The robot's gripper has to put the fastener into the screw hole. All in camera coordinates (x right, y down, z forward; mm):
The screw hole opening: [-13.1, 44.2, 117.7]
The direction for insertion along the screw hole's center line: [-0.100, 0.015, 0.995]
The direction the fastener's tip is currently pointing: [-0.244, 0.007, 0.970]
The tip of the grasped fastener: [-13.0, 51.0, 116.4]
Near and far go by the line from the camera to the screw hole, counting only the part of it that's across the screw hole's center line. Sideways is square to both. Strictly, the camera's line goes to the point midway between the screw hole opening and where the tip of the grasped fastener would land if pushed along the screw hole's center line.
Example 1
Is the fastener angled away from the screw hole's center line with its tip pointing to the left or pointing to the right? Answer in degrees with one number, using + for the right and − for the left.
-8

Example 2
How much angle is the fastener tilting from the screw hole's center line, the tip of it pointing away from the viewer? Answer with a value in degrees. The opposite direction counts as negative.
0

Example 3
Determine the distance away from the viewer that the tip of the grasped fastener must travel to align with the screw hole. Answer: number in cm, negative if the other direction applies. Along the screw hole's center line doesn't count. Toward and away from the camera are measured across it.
-0.68
